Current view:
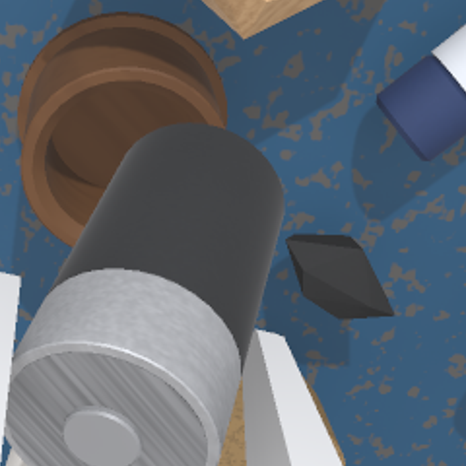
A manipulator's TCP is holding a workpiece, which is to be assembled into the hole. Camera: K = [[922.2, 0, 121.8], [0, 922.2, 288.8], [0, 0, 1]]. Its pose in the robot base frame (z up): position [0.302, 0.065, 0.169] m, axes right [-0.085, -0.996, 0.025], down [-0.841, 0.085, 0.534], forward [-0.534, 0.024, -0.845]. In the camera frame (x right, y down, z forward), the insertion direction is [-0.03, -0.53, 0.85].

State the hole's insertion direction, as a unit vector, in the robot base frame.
[0.00, 0.00, -1.00]
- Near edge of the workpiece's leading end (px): (188, 121)
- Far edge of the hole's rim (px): (137, 241)

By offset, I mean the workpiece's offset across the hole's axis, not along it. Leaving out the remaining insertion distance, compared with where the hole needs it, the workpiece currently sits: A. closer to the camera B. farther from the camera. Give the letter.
A

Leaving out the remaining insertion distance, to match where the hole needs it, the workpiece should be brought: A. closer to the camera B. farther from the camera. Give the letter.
B
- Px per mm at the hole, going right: 5.8
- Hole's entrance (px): (126, 170)

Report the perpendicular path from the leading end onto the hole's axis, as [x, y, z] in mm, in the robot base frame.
[-3.2, 10.7, 0.0]
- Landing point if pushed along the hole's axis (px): (188, 148)

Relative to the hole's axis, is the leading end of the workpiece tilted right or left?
Right

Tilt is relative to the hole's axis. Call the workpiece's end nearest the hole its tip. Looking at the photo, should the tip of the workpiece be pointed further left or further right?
It should be pointed further left.

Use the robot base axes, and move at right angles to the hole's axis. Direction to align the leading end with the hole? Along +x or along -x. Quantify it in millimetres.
3.2 mm -x

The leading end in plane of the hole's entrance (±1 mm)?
No
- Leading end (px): (198, 199)

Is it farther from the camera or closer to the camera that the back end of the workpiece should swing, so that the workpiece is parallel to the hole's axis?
Closer
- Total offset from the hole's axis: 11.2 mm
